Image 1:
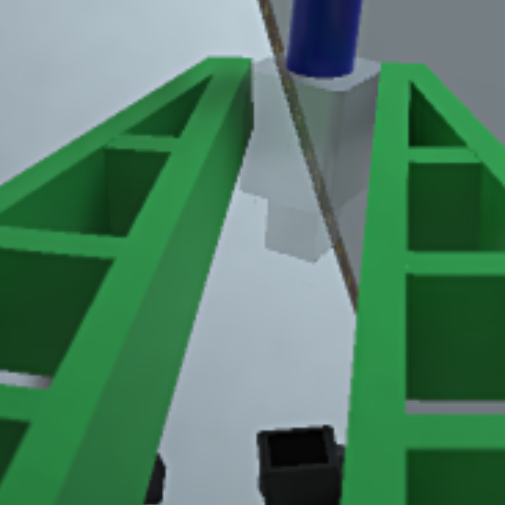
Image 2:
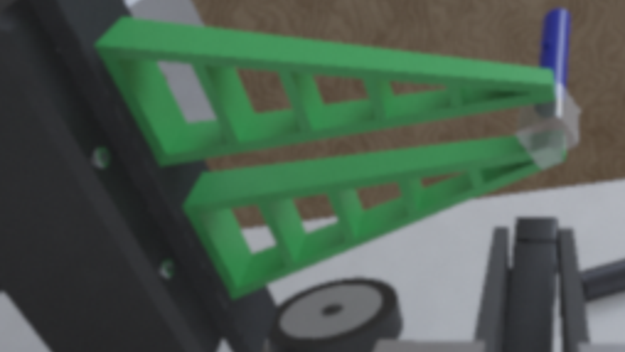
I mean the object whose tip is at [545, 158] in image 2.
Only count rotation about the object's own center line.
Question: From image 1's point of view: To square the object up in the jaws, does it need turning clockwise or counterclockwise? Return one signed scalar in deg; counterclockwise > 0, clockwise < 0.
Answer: 21

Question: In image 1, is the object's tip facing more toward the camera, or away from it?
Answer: away

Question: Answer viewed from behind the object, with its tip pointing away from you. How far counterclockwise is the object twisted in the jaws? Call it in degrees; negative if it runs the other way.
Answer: -21
